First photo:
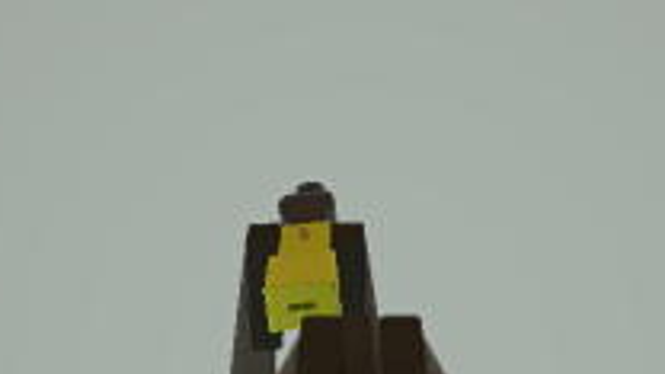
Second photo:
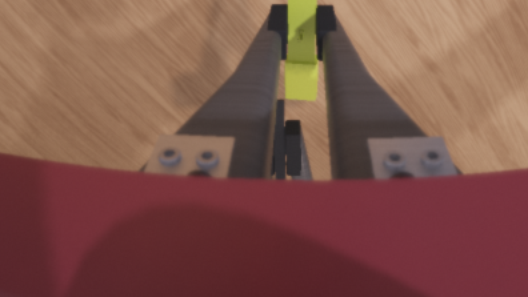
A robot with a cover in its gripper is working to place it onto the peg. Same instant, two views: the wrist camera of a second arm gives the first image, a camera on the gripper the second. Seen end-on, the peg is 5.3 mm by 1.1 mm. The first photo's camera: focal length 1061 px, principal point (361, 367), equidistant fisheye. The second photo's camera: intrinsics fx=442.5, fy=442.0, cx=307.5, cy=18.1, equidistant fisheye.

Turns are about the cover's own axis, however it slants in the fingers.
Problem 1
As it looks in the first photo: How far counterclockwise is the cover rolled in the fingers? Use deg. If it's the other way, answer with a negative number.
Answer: 6
